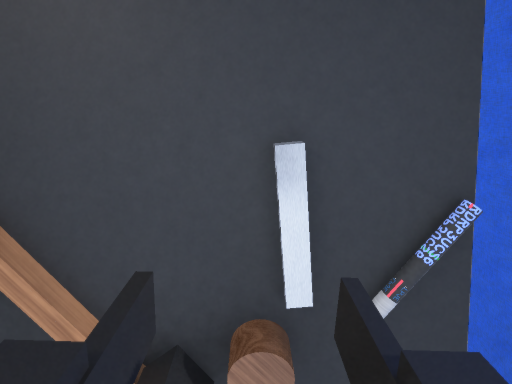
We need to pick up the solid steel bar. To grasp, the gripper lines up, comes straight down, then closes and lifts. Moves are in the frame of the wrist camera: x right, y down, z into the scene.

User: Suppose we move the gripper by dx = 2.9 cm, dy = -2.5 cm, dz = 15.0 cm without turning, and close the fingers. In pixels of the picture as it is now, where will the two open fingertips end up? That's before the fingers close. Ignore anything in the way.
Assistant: [251, 204] and [324, 207]

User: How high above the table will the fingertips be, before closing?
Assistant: 0.5 cm

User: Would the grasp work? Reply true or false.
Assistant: true
